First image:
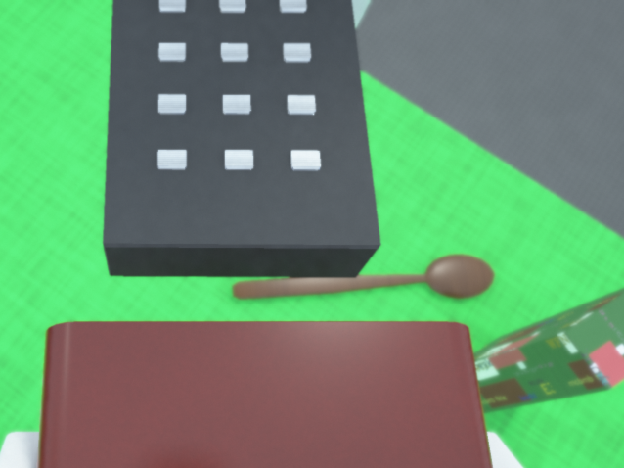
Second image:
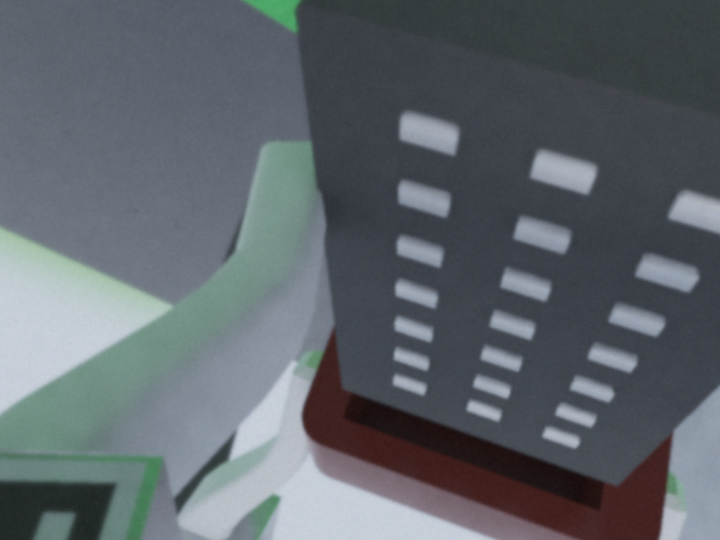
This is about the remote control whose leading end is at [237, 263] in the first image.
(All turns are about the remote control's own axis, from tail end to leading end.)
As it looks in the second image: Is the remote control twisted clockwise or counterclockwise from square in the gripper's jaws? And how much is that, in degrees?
Clockwise, 17°
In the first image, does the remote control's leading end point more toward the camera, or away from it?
Toward
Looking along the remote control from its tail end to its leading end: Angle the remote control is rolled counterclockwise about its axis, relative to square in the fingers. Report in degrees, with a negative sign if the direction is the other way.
-17
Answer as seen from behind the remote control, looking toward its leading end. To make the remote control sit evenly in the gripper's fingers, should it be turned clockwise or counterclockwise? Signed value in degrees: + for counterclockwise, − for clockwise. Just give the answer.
17
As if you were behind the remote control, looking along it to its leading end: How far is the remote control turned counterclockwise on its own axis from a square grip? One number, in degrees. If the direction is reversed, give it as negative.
-17
